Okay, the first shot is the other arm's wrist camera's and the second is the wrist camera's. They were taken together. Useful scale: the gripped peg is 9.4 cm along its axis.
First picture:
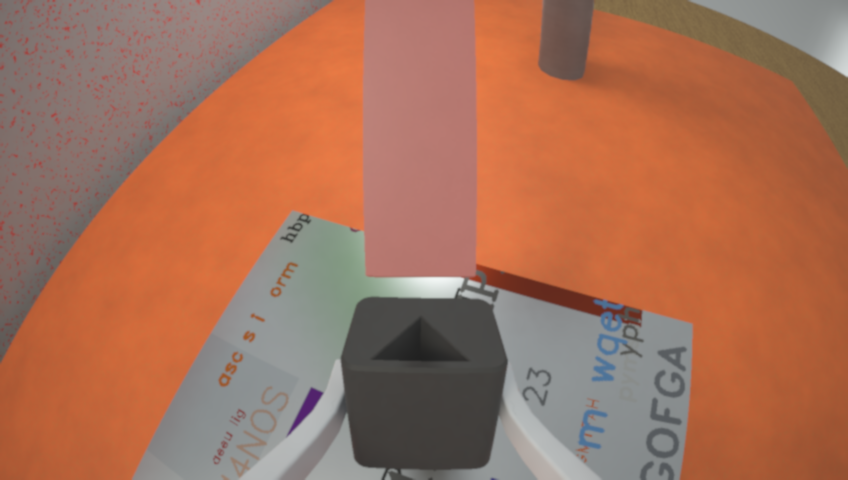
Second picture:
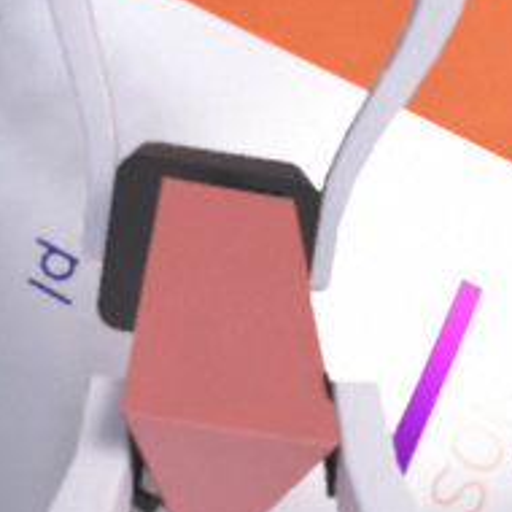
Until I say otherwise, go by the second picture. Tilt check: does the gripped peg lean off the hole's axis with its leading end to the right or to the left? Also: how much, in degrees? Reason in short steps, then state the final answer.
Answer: Leading end at (221, 223)
50 mm back along its center line: (220, 328)
If it were straight, that would be at (221, 268)
The difference has a component of 0.9 px to the left
At about 6.42 px/mm, that's 0.9 / 6.42 = 0.1 mm
Its back end leans asin(0.1 / 50) = 0° that way
Answer: 0°
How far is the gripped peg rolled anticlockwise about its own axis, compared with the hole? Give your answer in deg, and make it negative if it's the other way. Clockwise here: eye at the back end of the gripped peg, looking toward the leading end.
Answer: -2
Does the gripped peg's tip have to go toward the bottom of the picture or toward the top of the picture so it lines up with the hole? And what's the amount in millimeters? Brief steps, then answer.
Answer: Leading end at (221, 223), hole at (219, 219)
Gap along the axis ≈ 25.1 mm
Pushed straight in, it lands at (221, 207)
Its miss has a component of 12.2 px toward the top of the picture
Scale that way ≈ 4.4 px/mm
Offset = 12.2 / 4.4 = 2.8 mm
Answer: Down, 2.8 mm
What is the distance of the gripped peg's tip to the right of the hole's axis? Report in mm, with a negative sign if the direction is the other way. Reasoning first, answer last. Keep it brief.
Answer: Leading end at (221, 223), hole at (219, 219)
Gap along the axis ≈ 25.1 mm
Pushed straight in, it lands at (221, 207)
Its miss has a component of 2.6 px to the right
Scale that way ≈ 4.46 px/mm
Offset = 2.6 / 4.46 = 0.6 mm
Answer: 0.6
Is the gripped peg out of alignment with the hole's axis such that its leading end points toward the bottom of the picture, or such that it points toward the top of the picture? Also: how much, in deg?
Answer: Up, 11°
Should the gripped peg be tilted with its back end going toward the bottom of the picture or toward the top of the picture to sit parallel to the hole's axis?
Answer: Up
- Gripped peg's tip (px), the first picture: (421, 270)
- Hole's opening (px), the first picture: (420, 344)
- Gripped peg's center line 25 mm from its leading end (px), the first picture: (421, 172)
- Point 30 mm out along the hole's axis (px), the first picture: (422, 248)
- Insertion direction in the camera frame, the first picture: [-0.03, 0.94, 0.34]
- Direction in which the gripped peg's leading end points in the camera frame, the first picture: [0.00, 0.99, 0.15]
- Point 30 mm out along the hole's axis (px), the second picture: (218, 240)
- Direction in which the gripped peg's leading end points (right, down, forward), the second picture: [-0.01, -0.17, 0.98]
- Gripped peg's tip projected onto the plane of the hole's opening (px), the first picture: (420, 349)
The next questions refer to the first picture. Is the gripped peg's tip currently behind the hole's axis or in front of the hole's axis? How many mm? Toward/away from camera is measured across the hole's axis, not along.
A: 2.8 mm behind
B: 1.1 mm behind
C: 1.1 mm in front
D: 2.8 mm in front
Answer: D
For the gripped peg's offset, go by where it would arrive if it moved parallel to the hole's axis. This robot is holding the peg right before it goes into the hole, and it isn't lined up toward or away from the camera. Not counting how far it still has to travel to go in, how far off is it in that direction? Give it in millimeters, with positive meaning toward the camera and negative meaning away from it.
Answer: +2.8 mm
